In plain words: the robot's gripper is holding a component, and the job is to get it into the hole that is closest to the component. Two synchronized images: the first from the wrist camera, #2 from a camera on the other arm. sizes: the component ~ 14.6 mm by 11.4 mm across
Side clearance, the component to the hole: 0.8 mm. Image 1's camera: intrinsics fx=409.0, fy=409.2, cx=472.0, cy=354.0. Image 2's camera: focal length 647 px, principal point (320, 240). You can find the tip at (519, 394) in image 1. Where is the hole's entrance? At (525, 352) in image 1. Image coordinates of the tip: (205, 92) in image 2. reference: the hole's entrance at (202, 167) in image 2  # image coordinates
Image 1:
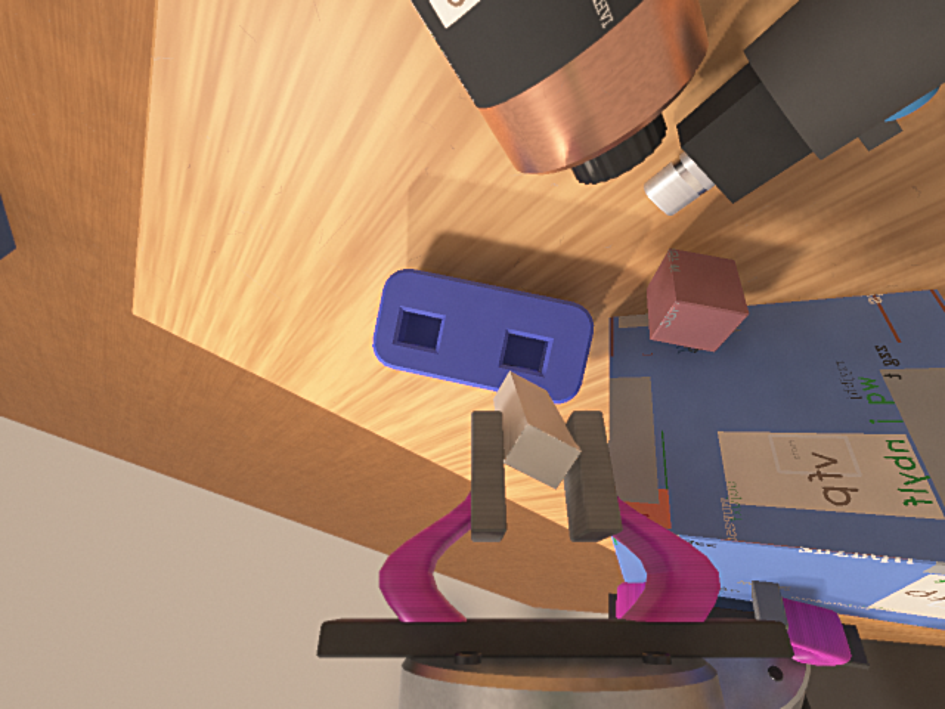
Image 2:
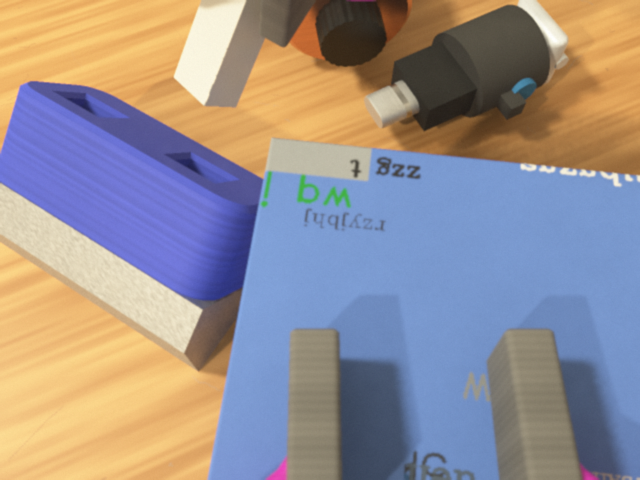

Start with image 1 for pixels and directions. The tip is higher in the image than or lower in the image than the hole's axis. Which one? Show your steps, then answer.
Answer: Tip at (519, 394), hole at (525, 352)
Gap along the axis ≈ 23.3 mm
Pushed straight in, it lands at (516, 387)
Its miss has a component of 34.4 px toward the bottom of the picture
Scale that way ≈ 2.51 px/mm
Offset = 34.4 / 2.51 = 13.7 mm
=> lower

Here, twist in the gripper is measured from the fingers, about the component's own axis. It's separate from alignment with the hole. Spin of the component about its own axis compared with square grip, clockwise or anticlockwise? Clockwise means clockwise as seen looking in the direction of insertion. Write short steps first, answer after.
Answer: Across its tip, its midline runs from (511, 408) to (528, 380)
Square in the fingers, that would run from (519, 410) to (520, 378)
So it's rolled about 29° clockwise
=> clockwise

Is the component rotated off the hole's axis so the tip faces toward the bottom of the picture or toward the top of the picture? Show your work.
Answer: Tip at (519, 394)
30 mm back along its center line: (532, 430)
If it were straight, that would be at (526, 409)
The difference has a component of 21.3 px toward the bottom of the picture
At about 3.69 px/mm, that's 21.3 / 3.69 = 5.8 mm
Its tail end leans asin(5.8 / 30) = 11° that way, so its tip points toward the top of the picture
=> up

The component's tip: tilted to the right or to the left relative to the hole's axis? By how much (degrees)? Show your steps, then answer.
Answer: Tip at (519, 394)
30 mm back along its center line: (532, 430)
If it were straight, that would be at (526, 409)
The difference has a component of 6.7 px to the right
At about 3.74 px/mm, that's 6.7 / 3.74 = 1.8 mm
Its tail end leans asin(1.8 / 30) = 3° that way, so its tip points to the left
=> 3° left

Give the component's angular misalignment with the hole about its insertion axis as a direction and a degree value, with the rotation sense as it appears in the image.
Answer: clockwise 17 deg

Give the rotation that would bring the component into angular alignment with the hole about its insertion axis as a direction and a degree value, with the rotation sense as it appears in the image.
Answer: anticlockwise 17 deg

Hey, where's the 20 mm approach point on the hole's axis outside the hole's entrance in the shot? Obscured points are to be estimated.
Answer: (529, 354)

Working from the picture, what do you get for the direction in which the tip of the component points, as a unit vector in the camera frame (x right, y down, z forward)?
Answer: [0.00, -0.22, 0.97]

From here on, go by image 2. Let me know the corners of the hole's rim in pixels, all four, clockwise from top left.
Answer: (169, 155), (192, 154), (233, 177), (213, 180)

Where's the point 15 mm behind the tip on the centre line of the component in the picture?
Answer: (224, 42)

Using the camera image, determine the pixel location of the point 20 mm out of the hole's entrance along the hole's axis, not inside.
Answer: (226, 106)

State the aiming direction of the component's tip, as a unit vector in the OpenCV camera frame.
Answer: [-0.43, 0.77, 0.48]

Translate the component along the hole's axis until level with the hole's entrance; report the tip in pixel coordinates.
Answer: (175, 169)
